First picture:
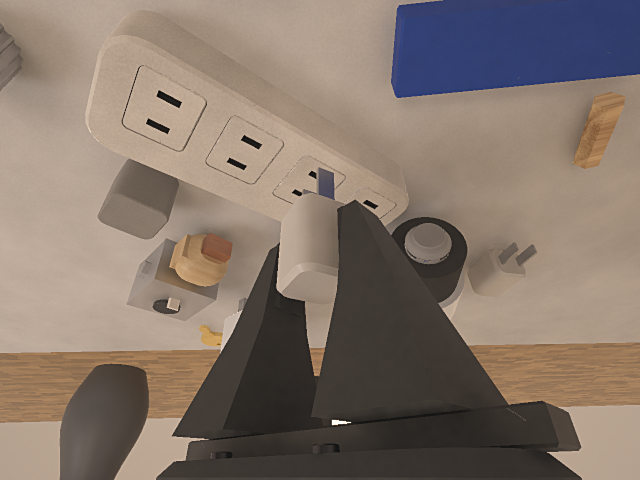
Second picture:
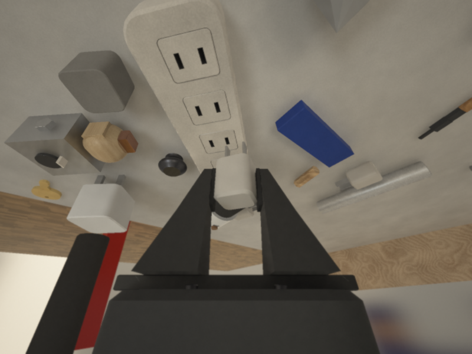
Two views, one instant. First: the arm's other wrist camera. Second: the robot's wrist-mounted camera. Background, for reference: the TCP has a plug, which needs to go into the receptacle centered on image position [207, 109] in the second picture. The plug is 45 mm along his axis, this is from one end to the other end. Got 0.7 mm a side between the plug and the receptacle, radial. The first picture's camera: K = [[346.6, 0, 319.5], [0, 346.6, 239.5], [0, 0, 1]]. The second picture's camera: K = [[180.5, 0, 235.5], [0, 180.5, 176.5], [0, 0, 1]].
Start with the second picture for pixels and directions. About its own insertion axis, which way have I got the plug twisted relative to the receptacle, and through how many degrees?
Counterclockwise, through 9 degrees.
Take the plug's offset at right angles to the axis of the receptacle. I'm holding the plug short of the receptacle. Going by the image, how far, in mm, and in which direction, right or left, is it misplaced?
19 mm, right
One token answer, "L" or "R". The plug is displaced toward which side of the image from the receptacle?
R
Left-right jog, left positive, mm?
19 mm
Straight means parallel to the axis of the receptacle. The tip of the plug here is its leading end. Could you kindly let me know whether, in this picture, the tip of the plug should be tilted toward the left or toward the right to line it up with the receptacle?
The tip should be tilted toward the left.
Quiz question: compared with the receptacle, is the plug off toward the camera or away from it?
Away from it
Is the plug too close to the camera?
No.
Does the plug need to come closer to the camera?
Yes.
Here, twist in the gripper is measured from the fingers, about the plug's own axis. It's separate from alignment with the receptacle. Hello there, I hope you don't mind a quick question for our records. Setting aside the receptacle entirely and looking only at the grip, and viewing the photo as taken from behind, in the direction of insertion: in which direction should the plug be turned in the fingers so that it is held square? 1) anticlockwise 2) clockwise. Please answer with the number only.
2
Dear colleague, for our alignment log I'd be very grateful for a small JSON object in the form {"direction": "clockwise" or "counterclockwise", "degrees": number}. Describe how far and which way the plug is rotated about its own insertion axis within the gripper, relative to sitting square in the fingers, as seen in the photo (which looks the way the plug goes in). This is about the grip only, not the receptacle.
{"direction": "counterclockwise", "degrees": 19}
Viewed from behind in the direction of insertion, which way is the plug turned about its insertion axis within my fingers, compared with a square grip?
Anticlockwise
